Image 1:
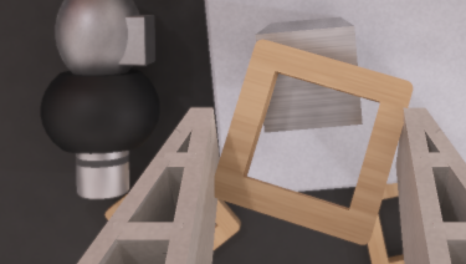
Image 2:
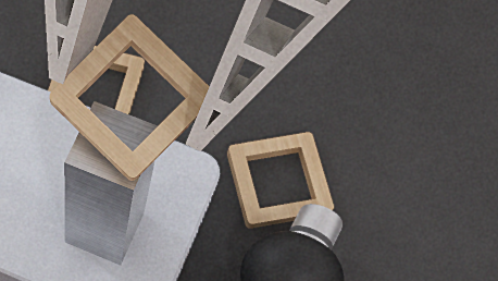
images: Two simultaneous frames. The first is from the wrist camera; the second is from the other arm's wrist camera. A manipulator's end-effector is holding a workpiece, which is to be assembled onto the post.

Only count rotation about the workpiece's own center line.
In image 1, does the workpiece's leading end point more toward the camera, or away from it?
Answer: Away

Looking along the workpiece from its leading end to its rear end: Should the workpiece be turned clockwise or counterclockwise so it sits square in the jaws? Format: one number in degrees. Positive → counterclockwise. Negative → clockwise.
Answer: -17

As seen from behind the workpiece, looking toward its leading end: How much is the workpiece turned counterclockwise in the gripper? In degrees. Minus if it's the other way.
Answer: -17

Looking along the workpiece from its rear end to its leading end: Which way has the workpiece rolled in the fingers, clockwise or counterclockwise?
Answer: Clockwise
